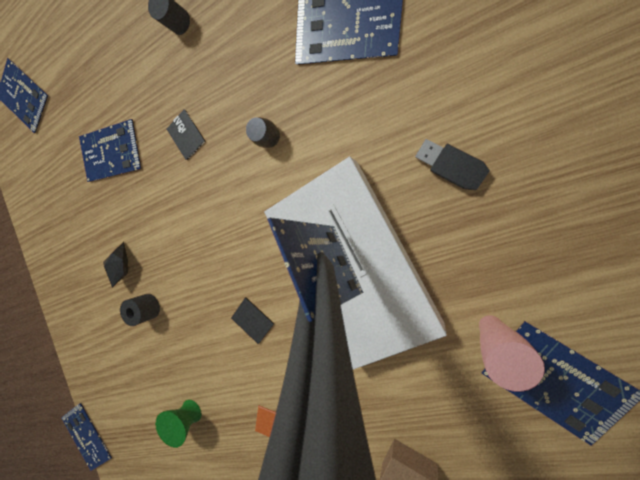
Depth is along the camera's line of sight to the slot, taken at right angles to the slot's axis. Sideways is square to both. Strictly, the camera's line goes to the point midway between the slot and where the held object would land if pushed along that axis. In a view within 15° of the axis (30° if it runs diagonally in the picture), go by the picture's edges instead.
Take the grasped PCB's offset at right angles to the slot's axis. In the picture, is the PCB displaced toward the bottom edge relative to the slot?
Yes
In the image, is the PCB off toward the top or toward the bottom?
Bottom
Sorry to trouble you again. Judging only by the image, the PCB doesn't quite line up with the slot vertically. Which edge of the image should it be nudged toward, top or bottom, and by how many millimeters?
Top, 10.5 mm
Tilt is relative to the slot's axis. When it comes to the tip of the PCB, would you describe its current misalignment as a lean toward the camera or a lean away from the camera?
Toward
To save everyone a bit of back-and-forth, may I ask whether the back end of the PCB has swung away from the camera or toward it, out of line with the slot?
Away
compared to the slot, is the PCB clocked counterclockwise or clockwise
clockwise
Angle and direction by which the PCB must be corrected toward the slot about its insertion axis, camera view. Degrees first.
2° counterclockwise
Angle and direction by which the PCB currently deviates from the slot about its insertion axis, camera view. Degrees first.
2° clockwise
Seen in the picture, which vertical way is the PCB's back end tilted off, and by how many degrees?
Up, 8°
